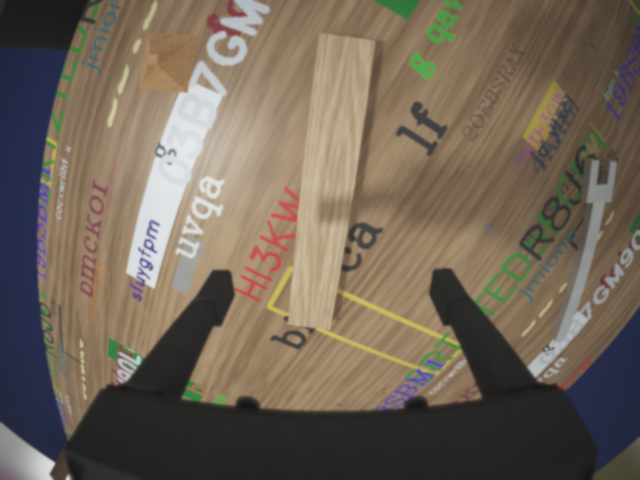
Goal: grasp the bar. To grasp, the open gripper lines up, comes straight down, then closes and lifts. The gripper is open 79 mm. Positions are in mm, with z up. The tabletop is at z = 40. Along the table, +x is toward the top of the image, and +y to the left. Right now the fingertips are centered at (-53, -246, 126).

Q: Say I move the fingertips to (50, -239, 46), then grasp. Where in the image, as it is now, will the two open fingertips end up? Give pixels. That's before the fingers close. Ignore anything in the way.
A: (251, 47) and (390, 44)

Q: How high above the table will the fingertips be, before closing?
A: 6 mm

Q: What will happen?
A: It's held firmly, and lifts cleanly.

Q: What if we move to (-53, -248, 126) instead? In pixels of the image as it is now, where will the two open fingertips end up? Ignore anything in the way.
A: (238, 283) and (435, 282)

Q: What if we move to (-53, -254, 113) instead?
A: (259, 267) and (439, 266)

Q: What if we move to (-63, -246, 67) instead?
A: (263, 243) and (399, 242)

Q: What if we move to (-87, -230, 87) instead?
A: (232, 296) and (373, 297)

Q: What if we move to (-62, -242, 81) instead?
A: (252, 252) and (399, 251)

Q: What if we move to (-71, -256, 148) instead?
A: (253, 354) and (461, 349)

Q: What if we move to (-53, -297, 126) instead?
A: (362, 286) and (533, 279)

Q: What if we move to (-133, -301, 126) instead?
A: (357, 407) and (490, 393)
